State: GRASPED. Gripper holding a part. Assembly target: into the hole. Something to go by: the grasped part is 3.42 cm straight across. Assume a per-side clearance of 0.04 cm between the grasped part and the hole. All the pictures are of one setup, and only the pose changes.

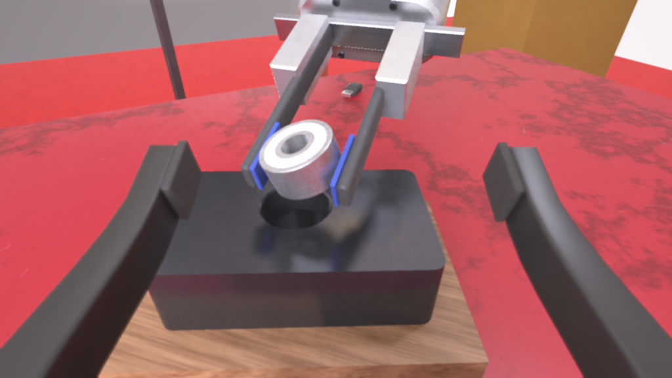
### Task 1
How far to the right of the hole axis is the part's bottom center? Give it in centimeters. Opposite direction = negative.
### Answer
0.72
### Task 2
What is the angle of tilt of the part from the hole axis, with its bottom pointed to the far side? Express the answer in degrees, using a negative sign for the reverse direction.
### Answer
6.5
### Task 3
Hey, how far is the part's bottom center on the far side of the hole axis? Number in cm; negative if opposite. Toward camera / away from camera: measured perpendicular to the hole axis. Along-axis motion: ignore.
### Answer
-0.36
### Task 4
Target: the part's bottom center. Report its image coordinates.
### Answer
(309, 171)
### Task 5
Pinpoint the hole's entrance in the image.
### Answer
(295, 204)
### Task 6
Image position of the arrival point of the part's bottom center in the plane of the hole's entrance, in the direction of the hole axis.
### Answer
(310, 208)
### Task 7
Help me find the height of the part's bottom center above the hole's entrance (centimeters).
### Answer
2.16

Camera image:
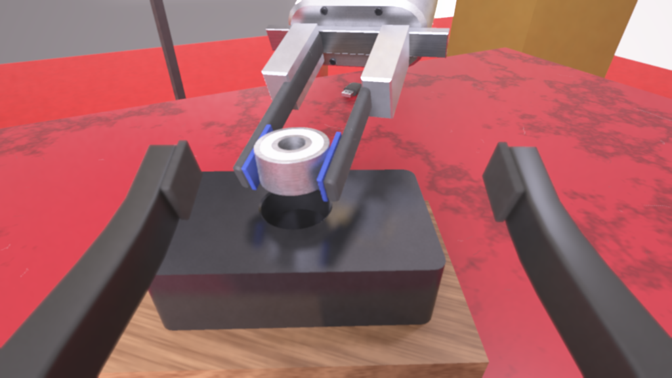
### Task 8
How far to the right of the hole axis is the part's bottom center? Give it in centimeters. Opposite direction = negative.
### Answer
0.10
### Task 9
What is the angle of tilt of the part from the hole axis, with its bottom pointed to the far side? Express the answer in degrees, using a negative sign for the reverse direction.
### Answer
-1.3
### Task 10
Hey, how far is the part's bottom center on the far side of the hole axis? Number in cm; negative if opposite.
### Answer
0.19
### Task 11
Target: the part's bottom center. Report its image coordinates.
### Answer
(295, 174)
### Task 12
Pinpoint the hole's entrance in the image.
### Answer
(295, 204)
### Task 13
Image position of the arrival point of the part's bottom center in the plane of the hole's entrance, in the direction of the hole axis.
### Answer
(297, 202)
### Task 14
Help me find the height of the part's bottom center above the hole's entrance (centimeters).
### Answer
1.68

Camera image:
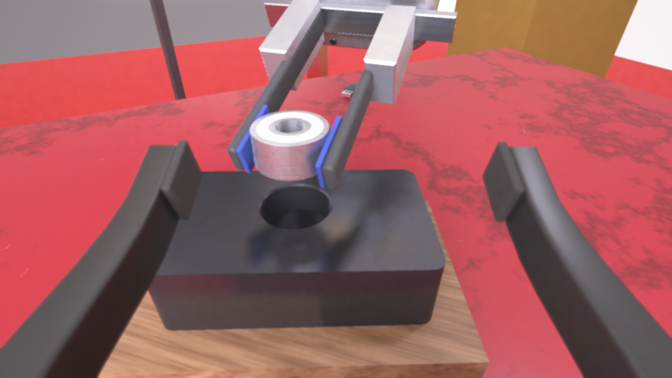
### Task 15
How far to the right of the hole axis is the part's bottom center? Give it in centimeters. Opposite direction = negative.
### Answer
0.00
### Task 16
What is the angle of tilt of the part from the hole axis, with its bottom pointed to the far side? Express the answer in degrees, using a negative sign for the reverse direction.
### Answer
0.0
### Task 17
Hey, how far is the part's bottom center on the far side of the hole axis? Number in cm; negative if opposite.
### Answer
0.00
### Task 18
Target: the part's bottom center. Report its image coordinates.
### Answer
(292, 159)
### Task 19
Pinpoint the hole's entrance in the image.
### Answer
(295, 204)
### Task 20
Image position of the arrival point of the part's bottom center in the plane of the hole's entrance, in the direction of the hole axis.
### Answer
(295, 204)
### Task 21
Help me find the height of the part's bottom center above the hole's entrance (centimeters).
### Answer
2.63

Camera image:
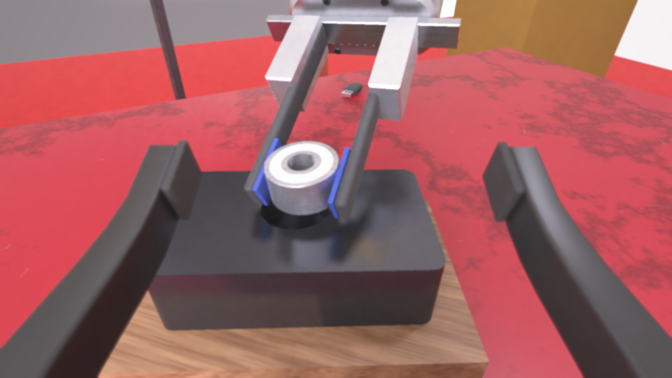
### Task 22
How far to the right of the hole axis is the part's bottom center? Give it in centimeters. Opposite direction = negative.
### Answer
0.55
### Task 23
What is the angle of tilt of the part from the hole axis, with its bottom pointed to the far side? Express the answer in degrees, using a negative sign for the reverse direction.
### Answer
4.9
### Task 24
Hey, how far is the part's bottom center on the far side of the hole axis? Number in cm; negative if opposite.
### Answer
-0.15
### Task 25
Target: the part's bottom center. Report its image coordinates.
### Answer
(306, 189)
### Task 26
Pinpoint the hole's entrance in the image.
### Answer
(295, 204)
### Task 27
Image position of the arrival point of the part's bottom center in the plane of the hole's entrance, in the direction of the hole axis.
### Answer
(307, 205)
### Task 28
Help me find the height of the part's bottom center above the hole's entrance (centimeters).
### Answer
0.99

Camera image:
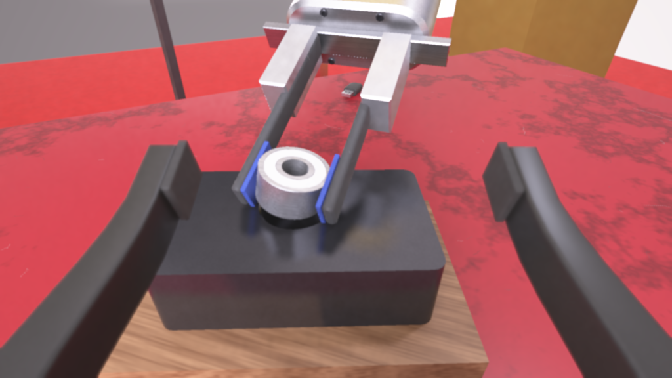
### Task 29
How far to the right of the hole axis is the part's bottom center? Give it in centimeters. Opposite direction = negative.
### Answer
-0.21
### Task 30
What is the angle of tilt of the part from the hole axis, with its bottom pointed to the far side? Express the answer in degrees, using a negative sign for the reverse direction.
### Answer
5.4
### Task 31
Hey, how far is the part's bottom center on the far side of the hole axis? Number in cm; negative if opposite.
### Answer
0.12
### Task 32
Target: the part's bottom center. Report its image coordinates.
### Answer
(290, 194)
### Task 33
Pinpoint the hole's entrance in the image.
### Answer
(295, 204)
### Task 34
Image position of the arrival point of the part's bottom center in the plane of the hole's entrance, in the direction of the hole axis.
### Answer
(291, 203)
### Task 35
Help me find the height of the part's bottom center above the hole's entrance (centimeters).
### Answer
0.57

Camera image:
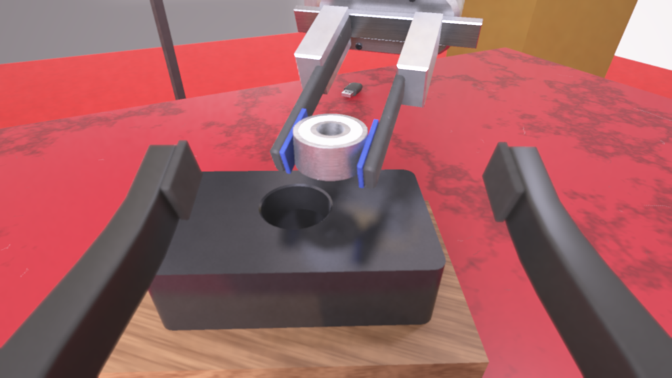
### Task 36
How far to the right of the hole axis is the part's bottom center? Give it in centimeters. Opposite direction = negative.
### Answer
1.78
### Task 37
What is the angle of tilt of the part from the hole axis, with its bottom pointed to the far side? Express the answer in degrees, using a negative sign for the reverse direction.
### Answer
0.0
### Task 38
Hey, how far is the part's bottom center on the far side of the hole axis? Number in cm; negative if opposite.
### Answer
0.55
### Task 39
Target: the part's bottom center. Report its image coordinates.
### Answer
(330, 160)
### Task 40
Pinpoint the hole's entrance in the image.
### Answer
(295, 204)
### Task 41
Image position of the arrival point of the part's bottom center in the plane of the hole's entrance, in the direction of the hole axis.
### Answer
(330, 196)
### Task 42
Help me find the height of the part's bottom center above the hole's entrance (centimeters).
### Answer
2.17

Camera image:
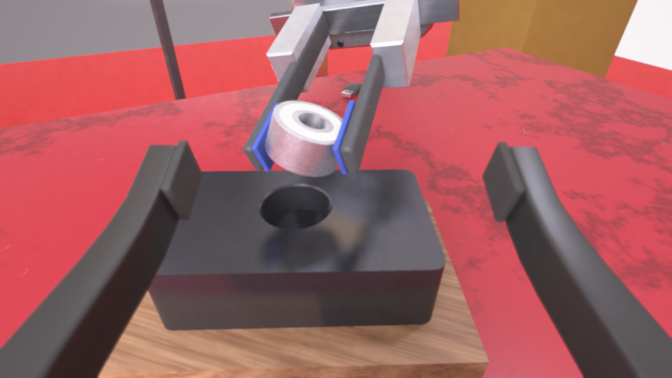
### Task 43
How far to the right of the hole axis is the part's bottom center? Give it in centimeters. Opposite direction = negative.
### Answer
0.47
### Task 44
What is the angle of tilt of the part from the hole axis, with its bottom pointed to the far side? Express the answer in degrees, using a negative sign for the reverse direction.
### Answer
4.1
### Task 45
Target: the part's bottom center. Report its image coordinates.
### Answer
(302, 152)
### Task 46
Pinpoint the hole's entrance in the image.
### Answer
(295, 204)
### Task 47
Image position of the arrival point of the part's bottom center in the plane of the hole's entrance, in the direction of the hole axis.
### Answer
(305, 204)
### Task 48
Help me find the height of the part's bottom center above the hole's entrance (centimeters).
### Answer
2.99
